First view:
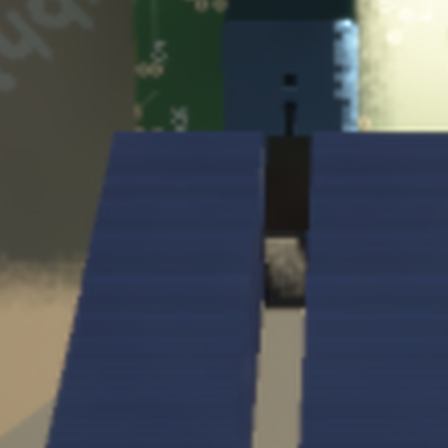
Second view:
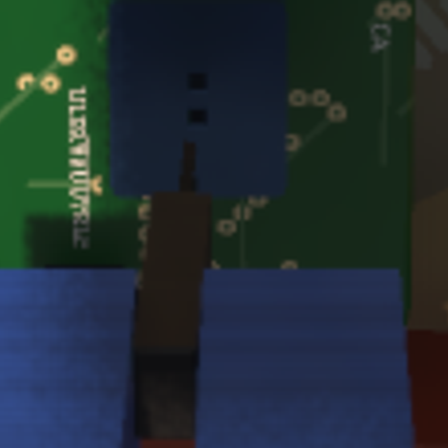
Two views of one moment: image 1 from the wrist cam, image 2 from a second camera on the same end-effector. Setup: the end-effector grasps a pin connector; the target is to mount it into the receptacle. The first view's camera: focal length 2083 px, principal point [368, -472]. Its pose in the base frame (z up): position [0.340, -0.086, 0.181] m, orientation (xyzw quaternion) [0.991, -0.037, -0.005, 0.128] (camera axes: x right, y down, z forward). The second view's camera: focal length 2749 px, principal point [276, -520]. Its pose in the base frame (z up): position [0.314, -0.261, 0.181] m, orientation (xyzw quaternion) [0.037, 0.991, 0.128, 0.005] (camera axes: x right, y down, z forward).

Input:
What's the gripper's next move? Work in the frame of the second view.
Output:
Swing the pin connector's back end 4 degrees closer to the camera, pivoting on its tip. Move the pin connector 1.0 mm closer to the camera. Then push it straight in.
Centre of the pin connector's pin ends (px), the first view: [289, 125]
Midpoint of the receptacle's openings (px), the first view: [289, 94]
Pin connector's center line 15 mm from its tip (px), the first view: [288, 218]
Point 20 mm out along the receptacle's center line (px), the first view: [280, 229]
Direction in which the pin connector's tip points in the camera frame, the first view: [-0.03, -0.19, 0.98]
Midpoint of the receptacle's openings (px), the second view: [197, 100]
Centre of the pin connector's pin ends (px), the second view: [190, 164]
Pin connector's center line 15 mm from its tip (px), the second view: [174, 309]
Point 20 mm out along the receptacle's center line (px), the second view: [188, 264]
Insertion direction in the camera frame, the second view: [0.00, -0.25, 0.97]
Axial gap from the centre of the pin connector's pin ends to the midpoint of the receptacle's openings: 6.6 mm
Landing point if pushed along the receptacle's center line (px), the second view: [193, 113]
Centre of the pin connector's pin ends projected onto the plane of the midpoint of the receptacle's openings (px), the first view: [292, 85]
